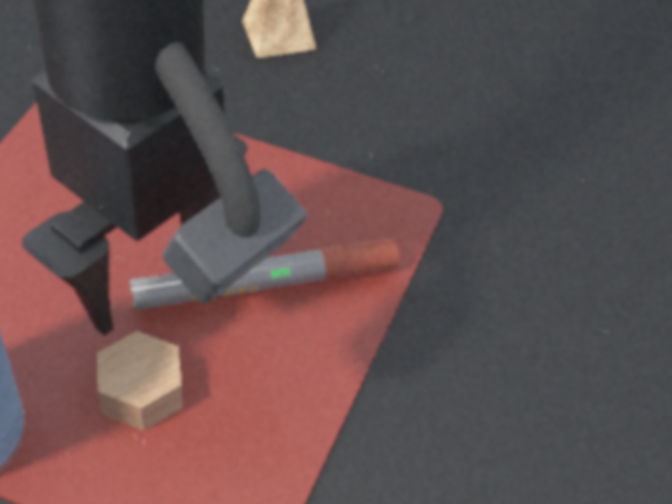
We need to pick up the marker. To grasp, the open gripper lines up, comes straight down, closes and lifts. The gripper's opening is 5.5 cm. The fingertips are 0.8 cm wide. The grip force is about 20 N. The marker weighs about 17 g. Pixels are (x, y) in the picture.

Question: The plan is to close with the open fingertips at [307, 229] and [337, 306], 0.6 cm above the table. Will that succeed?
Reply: Yes.
